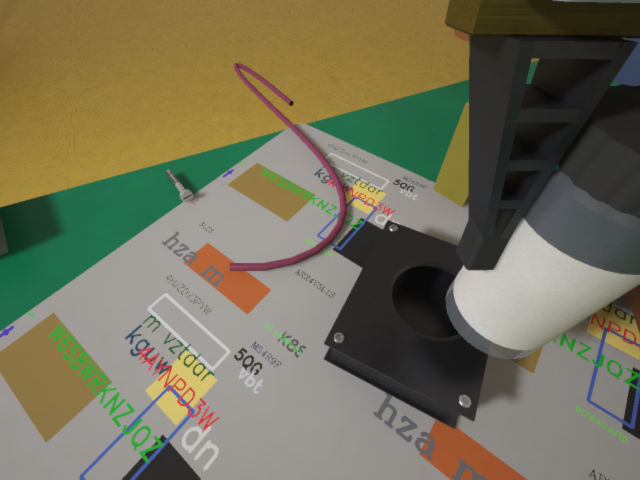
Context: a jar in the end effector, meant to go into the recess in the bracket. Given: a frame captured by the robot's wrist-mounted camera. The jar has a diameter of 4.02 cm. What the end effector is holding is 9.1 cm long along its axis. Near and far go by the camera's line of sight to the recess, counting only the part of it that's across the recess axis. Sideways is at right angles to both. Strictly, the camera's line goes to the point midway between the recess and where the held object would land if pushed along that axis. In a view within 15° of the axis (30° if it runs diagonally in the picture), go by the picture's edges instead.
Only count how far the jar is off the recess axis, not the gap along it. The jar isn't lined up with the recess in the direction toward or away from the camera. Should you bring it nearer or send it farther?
Farther

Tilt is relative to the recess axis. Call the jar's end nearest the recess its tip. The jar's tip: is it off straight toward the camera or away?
Toward, by 3°.

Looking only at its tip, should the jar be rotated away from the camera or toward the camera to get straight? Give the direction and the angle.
Away from the camera, 3°

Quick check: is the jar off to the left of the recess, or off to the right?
It's off to the right.
